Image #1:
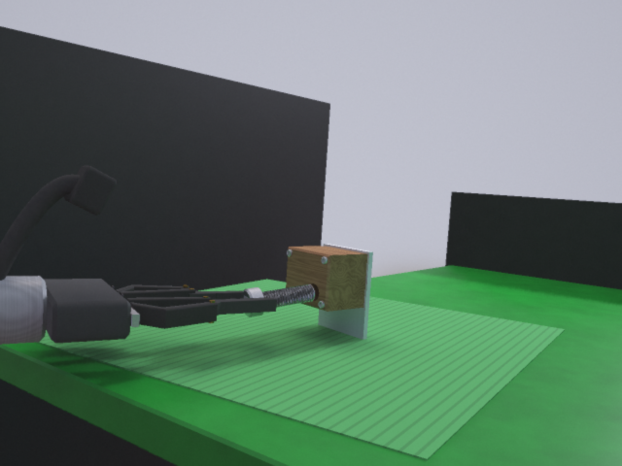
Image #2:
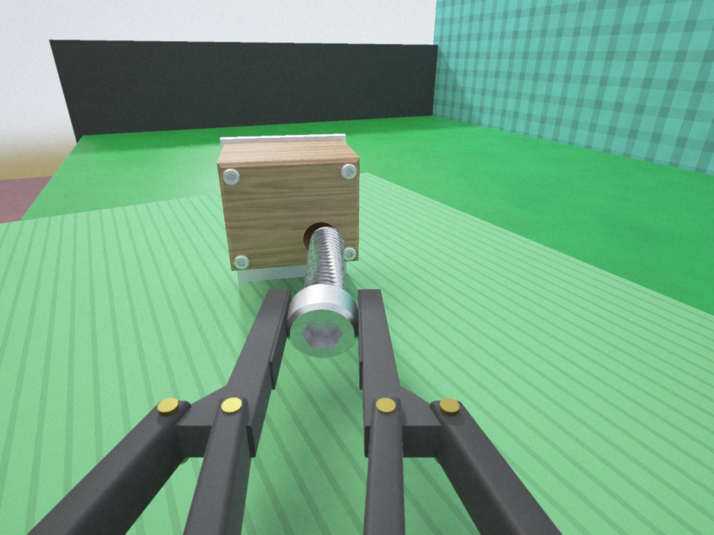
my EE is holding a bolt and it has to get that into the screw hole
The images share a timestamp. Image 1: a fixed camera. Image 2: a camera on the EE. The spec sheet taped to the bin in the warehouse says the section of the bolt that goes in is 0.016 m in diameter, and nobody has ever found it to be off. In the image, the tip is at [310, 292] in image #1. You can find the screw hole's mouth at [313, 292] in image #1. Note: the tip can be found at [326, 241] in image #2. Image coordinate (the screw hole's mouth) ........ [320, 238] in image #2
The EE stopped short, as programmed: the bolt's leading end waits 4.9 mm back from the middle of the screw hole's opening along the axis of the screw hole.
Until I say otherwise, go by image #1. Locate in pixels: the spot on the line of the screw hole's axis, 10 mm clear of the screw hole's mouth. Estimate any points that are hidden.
[304, 293]
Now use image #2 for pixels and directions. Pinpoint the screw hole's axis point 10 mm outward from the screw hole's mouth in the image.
[323, 246]
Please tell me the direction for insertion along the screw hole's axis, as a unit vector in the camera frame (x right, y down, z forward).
[-0.19, -0.43, 0.88]
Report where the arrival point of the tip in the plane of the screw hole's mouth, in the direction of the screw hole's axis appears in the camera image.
[325, 237]
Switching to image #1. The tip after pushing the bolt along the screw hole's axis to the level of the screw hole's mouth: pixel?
[314, 292]
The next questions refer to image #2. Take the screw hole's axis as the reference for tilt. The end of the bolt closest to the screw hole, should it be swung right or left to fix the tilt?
It should be swung left.
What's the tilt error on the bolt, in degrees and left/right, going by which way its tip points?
10.8° right
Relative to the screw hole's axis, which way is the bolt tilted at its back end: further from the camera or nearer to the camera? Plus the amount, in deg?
3.6° further
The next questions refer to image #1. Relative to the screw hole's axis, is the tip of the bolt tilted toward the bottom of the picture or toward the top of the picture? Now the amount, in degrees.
4.1° up
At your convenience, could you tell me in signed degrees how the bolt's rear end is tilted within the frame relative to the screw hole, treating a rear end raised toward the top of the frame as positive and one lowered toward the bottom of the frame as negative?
-4.1°
